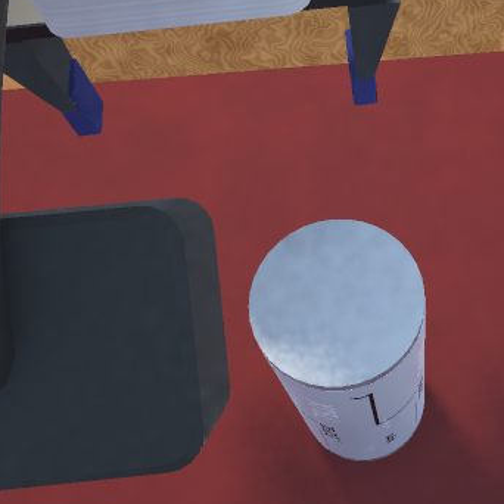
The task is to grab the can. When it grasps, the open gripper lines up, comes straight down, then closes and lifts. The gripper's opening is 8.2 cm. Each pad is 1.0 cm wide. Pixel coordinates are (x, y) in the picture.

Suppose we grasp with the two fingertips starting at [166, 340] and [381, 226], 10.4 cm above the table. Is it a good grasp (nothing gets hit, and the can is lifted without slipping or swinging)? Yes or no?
No
